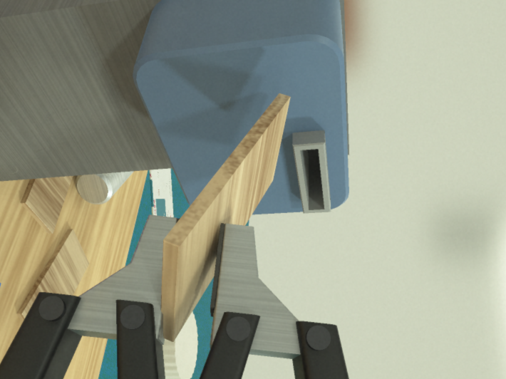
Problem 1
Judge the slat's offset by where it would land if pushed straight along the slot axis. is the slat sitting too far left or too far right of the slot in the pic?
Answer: too far left
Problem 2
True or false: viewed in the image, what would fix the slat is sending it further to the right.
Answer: True
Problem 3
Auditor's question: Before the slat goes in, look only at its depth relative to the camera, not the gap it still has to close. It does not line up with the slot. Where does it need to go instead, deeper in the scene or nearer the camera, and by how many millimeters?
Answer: Deeper in the scene, 23.8 mm
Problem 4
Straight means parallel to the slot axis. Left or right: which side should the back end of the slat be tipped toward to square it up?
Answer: Right
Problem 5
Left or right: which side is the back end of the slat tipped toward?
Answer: Left
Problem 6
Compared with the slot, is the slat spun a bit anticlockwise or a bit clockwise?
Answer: clockwise
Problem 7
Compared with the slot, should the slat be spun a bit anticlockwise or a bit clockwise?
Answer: anticlockwise
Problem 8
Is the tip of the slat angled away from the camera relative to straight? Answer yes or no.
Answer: yes
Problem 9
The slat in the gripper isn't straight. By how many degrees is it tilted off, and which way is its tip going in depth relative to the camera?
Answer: 16°, tip away from the camera
